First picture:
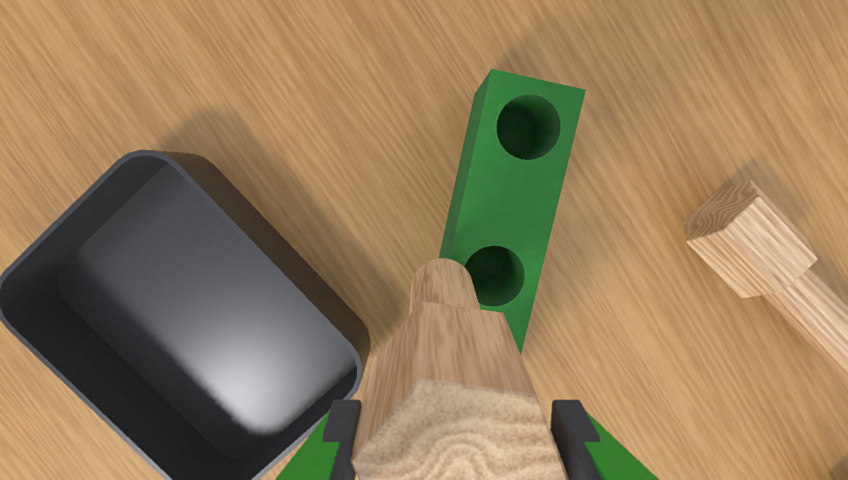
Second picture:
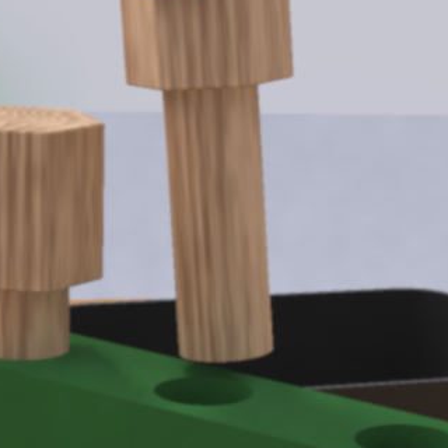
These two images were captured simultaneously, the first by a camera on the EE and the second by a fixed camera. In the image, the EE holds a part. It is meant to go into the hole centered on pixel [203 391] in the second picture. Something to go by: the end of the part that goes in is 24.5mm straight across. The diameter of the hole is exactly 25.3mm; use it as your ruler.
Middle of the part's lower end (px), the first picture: (441, 287)
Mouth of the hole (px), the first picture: (493, 276)
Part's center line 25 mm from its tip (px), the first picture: (444, 310)
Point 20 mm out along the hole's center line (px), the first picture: (501, 286)
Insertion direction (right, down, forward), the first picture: [-0.01, -0.13, 0.99]
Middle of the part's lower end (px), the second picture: (226, 350)
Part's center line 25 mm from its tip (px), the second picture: (220, 257)
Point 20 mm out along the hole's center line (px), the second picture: (205, 314)
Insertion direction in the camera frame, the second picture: [-0.04, 0.96, 0.28]
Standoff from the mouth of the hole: 4.8 mm
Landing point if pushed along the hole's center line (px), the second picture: (225, 368)
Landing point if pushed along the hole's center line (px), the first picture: (441, 285)
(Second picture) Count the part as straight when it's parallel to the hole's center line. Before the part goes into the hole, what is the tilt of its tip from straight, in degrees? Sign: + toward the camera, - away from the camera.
+2.7°
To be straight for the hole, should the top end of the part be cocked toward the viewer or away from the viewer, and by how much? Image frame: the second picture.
Toward the viewer, 2.7°
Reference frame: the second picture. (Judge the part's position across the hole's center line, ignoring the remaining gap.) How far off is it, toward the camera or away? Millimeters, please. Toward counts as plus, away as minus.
-20.9 mm
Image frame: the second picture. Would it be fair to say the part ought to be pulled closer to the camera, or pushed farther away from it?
pulled
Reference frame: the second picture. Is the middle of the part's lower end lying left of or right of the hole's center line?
Right
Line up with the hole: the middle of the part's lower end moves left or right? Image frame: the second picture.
Left
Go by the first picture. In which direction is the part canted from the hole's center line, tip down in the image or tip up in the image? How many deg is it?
5.7° up
